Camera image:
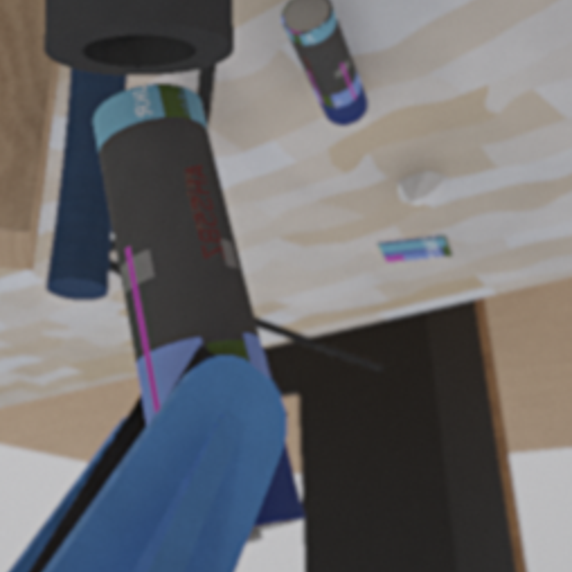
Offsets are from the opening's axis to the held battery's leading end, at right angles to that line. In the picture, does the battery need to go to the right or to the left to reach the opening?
It needs to go to the left.
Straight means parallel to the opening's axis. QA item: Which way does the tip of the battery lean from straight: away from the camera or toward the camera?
The tip leans 18° away from the camera.
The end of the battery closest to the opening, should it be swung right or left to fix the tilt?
It should be swung right.
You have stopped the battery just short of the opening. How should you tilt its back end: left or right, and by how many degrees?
Left, 10°
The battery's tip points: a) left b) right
a
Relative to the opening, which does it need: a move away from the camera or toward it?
toward
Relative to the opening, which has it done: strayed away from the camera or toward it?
away
